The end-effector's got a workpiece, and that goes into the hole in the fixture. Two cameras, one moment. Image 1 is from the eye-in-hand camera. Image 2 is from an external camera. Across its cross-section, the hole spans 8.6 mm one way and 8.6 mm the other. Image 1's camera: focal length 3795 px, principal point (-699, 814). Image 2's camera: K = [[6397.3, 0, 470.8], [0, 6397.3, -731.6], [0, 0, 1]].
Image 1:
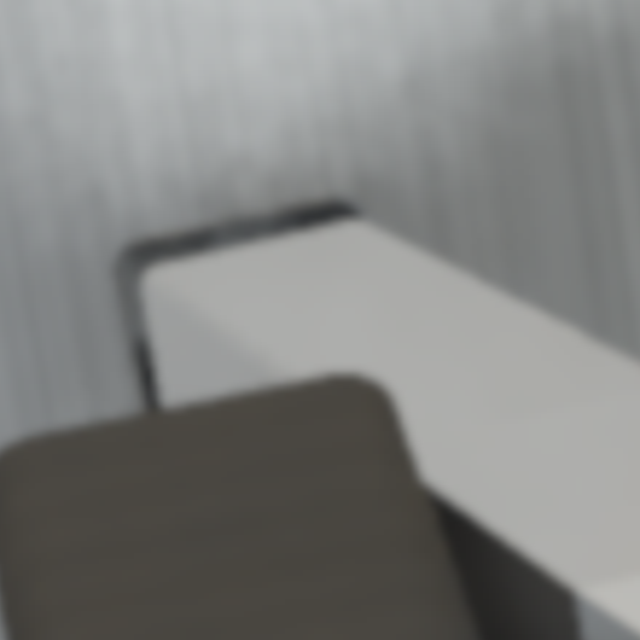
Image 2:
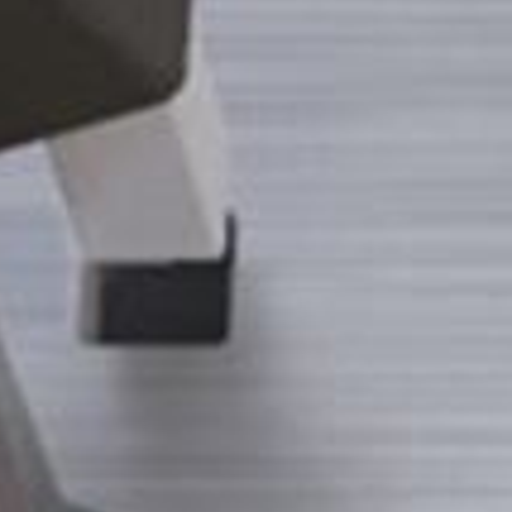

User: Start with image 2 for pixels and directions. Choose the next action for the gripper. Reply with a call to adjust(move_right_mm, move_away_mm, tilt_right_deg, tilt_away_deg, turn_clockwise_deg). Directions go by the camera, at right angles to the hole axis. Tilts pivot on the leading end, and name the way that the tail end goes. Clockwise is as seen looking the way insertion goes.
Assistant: adjust(-0.7, -0.2, 4, 6, 0)
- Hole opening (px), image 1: (257, 339)
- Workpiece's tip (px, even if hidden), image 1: (269, 353)
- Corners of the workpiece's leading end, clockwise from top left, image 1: (153, 279), (353, 233), (383, 427), (186, 472)
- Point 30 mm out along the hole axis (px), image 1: (372, 482)
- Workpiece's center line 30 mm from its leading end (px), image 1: (540, 544)
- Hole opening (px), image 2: (156, 277)
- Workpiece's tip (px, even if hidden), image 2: (157, 199)
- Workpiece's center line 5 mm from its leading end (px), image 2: (144, 160)
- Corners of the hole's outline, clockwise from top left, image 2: (86, 213), (236, 213), (228, 343), (75, 343)
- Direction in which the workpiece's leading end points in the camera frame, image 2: [0.10, 0.56, 0.82]
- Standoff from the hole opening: 7.6 mm
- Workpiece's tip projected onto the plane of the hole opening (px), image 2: (168, 272)
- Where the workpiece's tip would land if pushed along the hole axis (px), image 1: (245, 324)

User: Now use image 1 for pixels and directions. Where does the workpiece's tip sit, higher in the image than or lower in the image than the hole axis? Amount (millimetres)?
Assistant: Higher, 0.5 mm

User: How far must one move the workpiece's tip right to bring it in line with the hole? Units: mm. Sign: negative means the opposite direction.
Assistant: 0.5
